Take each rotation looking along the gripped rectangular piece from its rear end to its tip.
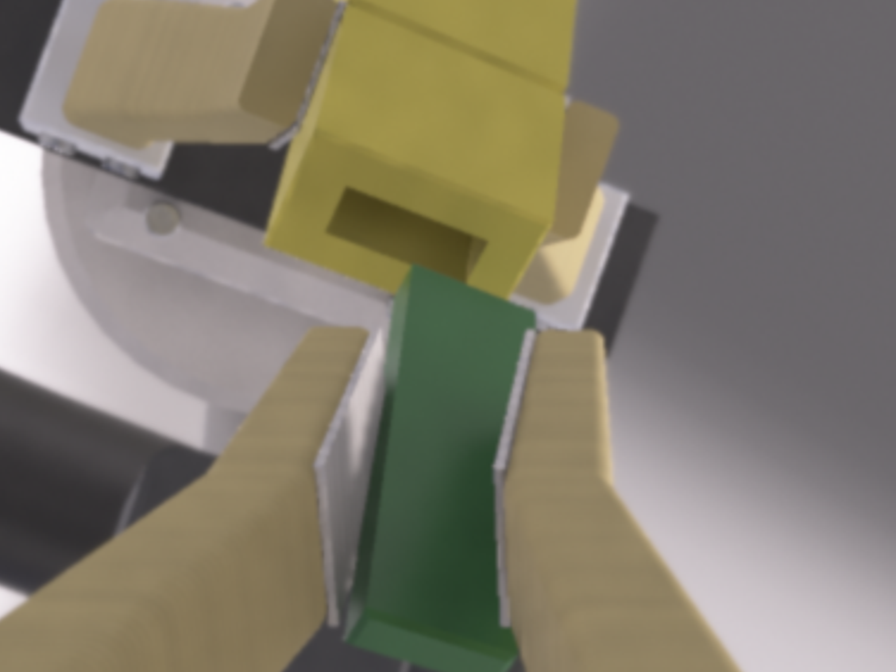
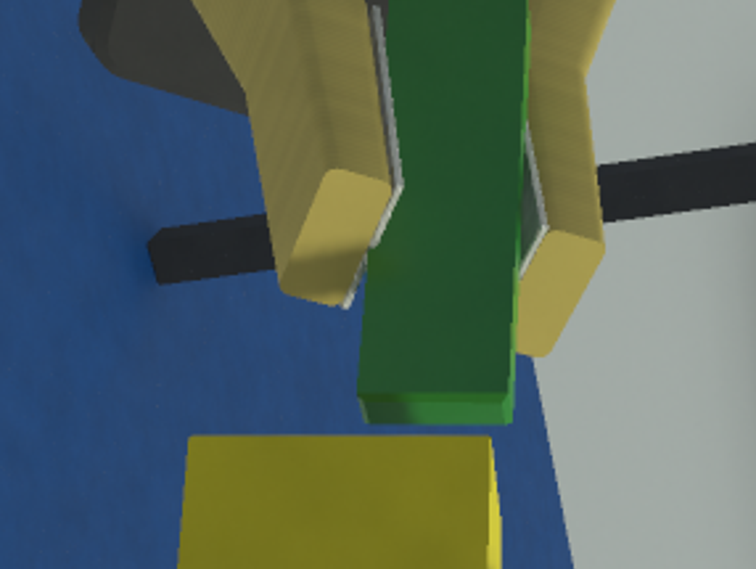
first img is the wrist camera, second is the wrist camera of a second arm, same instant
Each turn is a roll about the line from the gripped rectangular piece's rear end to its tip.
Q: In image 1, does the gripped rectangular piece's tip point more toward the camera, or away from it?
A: Away
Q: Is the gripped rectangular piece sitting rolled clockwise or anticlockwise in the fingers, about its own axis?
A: Clockwise
